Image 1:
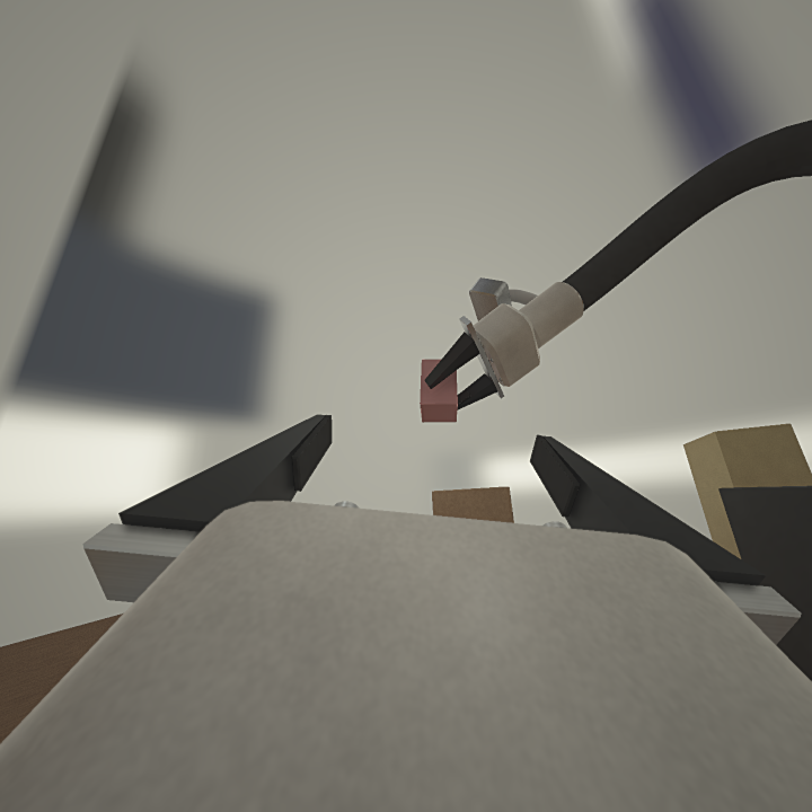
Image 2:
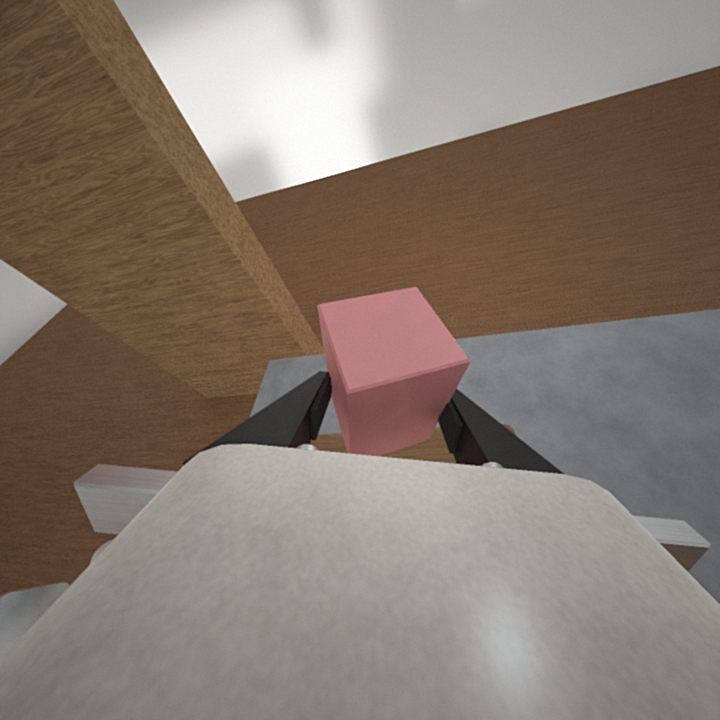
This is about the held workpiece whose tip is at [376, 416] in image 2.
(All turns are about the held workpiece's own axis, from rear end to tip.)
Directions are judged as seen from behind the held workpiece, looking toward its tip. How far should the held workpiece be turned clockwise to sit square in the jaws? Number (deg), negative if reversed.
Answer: +23
